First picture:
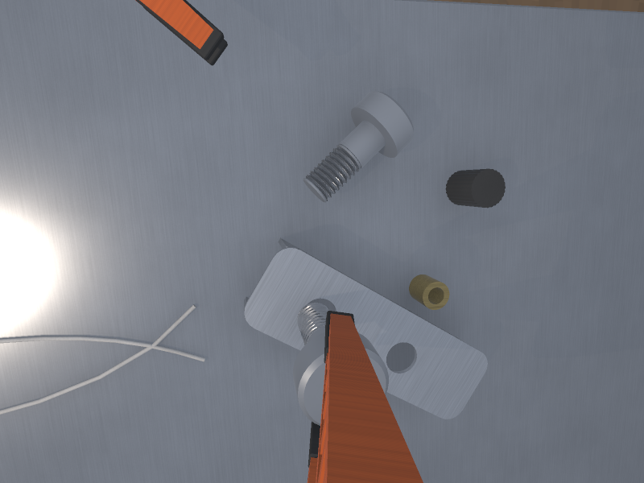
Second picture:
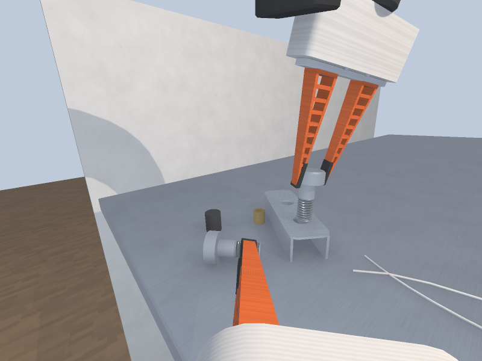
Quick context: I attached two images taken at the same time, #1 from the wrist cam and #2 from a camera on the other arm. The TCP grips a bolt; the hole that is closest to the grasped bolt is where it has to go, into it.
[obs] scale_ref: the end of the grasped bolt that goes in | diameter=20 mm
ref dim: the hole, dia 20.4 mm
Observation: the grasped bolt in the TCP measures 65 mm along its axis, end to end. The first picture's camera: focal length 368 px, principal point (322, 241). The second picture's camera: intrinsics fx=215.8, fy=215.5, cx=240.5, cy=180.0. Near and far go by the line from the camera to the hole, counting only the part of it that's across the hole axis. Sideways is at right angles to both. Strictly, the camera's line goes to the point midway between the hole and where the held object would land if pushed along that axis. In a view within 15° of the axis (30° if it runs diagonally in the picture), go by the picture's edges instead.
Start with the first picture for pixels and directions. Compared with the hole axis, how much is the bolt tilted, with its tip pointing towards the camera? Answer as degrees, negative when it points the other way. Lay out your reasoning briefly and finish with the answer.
If it were straight, the bolt would be seen about 23° from end-on
It's seen about 29° from end-on
Its back end leans 29 - 23 = 6° away from the camera, so its tip points towards the camera
Answer: +6

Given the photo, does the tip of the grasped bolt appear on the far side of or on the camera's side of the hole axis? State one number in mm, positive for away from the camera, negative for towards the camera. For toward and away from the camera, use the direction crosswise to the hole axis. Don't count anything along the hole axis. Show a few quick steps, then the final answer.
The first picture: tip at (314, 317), hole at (319, 315)
The second picture: tip at (303, 218), hole at (301, 220)
Let g be the gap along the axis, d the offset away from the first picture's camera, and s the offset to the right in the first picture
s ≈ -3.4 mm
In the first picture it looks -0.6 mm out along the axis: 0.4 g + 0.92 d + 0.02 s = -0.6
In the second picture it looks 1.9 mm out along the axis: 0.89 g + 0.44 d + 0.07 s = 1.9
Solving: g = 3.4 mm, d = -2.1 mm
Answer: -2.1

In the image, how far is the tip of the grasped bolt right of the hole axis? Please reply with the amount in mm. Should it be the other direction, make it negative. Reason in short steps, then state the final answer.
Tip at (314, 317), hole at (319, 315)
Gap along the axis ≈ 3.4 mm
Pushed straight in, it lands at (312, 315)
Its miss has a component of 5.9 px left
Scale that way ≈ 1.76 px/mm
Offset = 5.9 / 1.76 = 3.4 mm
Answer: -3.4

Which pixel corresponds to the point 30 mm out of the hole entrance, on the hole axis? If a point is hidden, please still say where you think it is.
(332, 336)

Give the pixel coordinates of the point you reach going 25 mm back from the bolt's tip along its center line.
(323, 340)

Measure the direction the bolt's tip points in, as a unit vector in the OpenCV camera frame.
[-0.22, -0.26, 0.94]

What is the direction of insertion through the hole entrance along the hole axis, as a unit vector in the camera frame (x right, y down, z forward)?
[-0.21, -0.15, 0.97]

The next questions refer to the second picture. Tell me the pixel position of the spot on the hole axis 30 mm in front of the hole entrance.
(302, 198)

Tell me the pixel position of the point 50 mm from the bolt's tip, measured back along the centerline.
(308, 181)

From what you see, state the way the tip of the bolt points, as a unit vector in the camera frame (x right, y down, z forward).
[-0.05, 0.97, 0.22]

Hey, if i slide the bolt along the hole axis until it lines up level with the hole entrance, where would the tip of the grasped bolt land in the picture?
(303, 221)

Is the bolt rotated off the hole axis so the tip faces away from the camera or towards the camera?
towards

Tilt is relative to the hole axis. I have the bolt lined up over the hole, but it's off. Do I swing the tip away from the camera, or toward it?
Away from the camera.

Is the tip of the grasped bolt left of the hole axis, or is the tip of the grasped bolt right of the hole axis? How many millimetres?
right, 3.0 mm

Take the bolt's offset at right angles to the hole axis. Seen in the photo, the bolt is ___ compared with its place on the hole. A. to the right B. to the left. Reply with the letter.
A

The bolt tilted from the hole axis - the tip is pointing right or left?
left

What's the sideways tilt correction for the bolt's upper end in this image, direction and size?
Left, 4°
